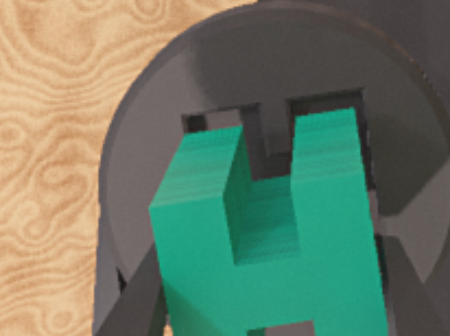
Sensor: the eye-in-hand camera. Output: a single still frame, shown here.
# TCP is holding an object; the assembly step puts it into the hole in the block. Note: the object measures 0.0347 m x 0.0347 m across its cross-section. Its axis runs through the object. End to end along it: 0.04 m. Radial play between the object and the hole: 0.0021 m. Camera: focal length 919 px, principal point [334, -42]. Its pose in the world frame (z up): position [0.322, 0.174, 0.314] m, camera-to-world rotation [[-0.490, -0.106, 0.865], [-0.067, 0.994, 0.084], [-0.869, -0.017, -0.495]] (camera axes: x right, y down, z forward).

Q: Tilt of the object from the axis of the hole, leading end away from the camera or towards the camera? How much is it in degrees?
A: 1° towards
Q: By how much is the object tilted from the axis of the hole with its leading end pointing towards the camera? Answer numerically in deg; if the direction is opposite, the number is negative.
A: 1
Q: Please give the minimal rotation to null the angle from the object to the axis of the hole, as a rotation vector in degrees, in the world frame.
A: [1, -1, 1]
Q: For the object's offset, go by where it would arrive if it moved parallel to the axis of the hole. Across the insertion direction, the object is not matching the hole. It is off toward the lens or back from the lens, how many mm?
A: Toward the lens, 2.4 mm.
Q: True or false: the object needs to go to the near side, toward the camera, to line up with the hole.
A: False
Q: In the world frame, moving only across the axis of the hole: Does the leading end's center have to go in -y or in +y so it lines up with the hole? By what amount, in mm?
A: 2.4 mm +y
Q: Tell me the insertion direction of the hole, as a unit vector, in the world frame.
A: [0.89, 0.00, -0.46]
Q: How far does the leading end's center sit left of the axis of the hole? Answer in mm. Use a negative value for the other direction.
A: 0.6
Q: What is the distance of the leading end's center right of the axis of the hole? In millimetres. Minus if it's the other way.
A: -0.6
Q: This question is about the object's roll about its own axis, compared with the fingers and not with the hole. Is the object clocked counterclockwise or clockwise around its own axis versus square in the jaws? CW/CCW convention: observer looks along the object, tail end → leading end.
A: counterclockwise
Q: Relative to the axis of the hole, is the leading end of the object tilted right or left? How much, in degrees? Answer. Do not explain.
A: 1° right
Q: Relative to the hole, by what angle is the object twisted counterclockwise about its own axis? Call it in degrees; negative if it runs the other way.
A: 1
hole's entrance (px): [287, 190]
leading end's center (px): [283, 202]
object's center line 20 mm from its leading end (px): [279, 243]
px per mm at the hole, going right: 4.5
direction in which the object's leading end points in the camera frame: [-0.02, -0.10, 0.99]
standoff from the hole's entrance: 14.6 mm
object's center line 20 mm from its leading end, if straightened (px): [280, 241]
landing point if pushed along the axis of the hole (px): [284, 179]
